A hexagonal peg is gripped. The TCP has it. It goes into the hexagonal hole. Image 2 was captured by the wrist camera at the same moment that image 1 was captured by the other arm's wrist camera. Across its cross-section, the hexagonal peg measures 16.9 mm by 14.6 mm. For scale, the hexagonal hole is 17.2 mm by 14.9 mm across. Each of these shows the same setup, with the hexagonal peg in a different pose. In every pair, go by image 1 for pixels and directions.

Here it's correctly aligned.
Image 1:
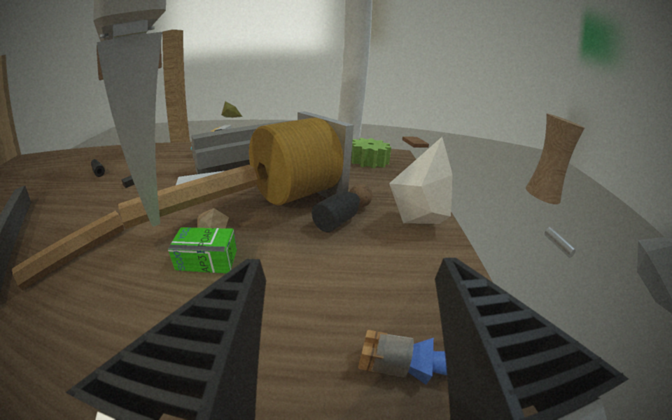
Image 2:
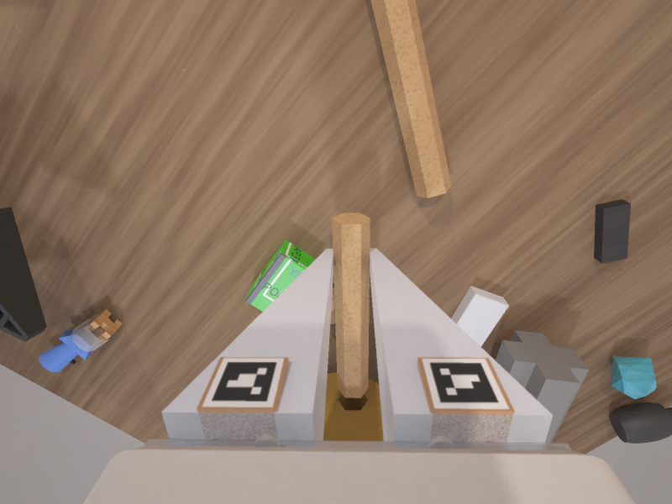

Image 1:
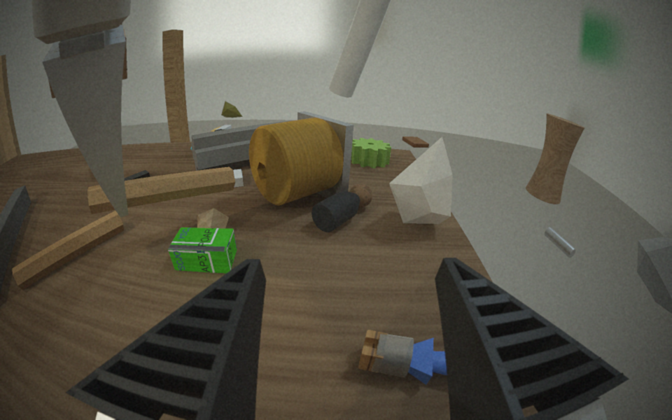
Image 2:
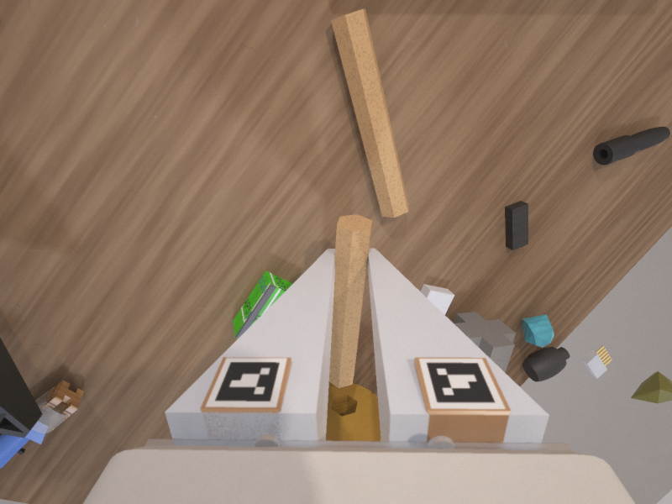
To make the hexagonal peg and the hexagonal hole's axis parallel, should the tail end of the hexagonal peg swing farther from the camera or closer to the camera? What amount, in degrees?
farther, 1°

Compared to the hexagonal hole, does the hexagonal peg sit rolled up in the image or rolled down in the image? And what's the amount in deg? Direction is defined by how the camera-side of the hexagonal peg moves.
up, 2°

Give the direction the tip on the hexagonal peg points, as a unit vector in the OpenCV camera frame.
[0.75, -0.17, 0.64]

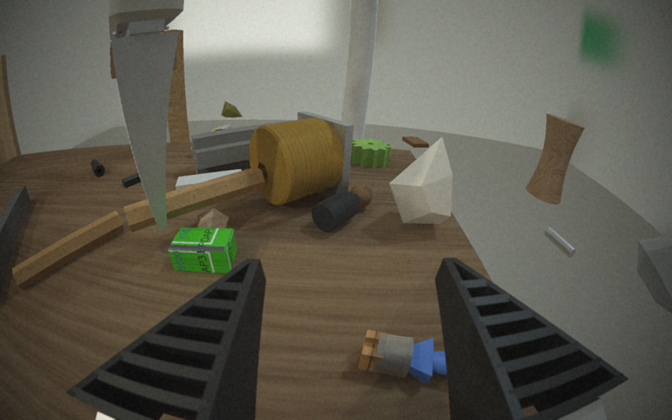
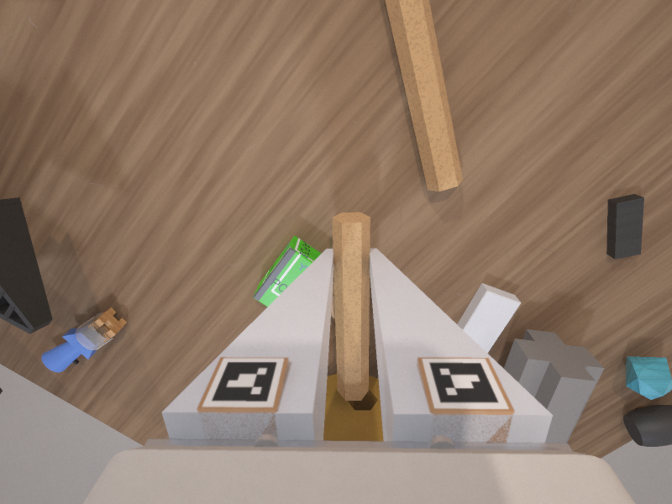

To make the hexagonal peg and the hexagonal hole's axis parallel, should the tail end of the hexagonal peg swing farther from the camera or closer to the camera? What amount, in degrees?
0°

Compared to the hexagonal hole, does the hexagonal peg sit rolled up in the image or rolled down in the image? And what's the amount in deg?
up, 1°

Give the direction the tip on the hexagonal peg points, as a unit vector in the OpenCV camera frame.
[0.74, -0.30, 0.60]

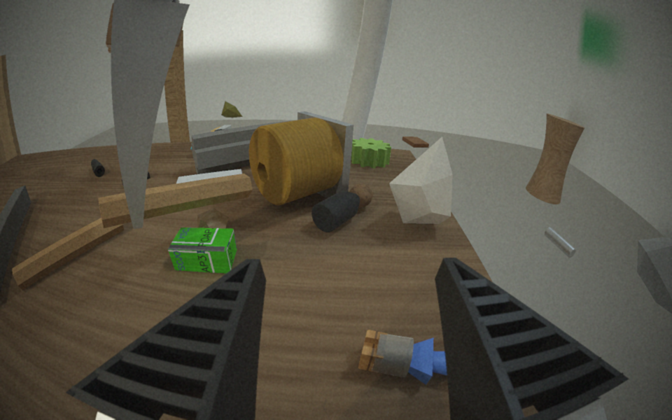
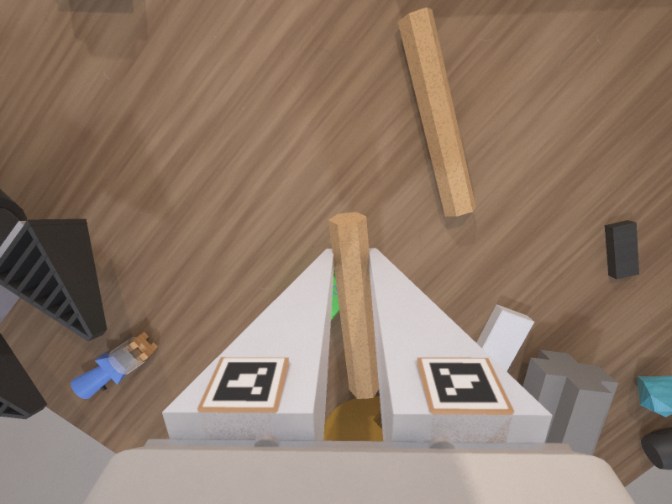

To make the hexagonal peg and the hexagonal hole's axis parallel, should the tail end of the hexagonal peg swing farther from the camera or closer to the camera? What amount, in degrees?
farther, 8°

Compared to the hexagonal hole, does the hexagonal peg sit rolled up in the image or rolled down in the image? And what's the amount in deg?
down, 1°

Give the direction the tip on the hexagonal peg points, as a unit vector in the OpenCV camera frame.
[0.66, -0.19, 0.73]

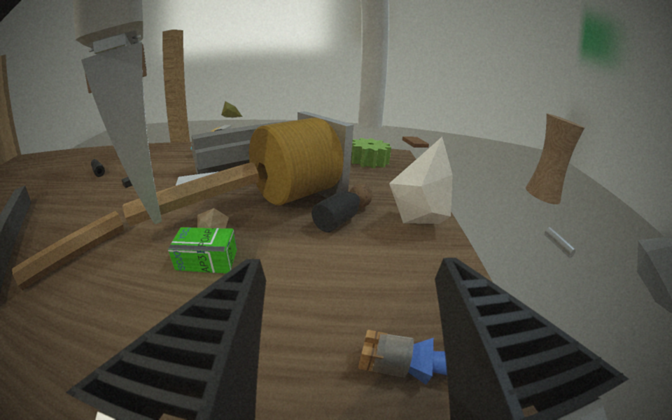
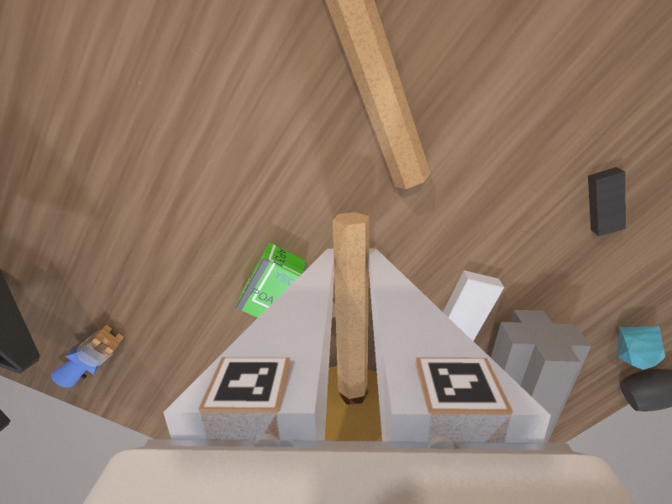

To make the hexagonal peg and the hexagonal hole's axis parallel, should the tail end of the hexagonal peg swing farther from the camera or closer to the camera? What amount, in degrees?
closer, 7°

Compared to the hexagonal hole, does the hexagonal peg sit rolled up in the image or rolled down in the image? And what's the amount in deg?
up, 16°

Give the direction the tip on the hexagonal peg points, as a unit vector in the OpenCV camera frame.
[0.81, -0.32, 0.50]

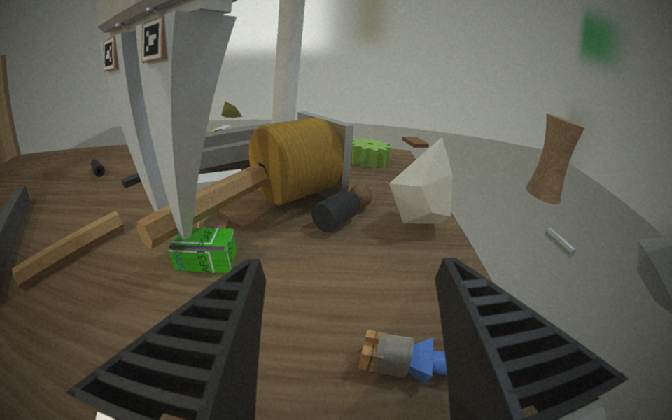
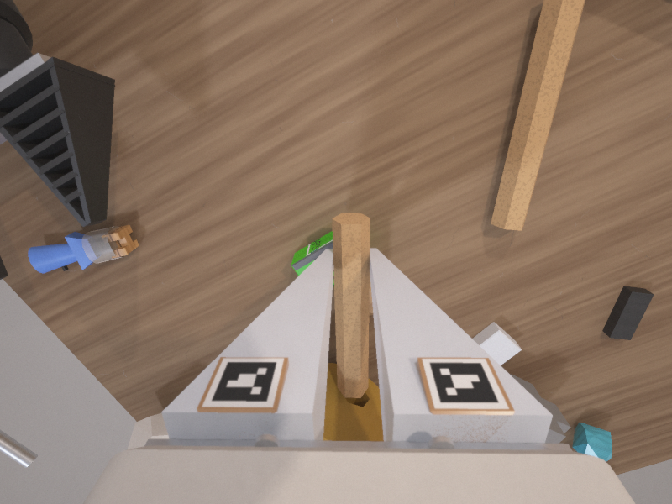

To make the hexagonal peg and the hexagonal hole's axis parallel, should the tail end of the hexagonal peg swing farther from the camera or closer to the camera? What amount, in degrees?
farther, 20°

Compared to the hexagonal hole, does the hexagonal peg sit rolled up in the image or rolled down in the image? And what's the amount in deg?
0°

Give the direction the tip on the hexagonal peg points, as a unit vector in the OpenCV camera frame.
[0.44, -0.40, 0.81]
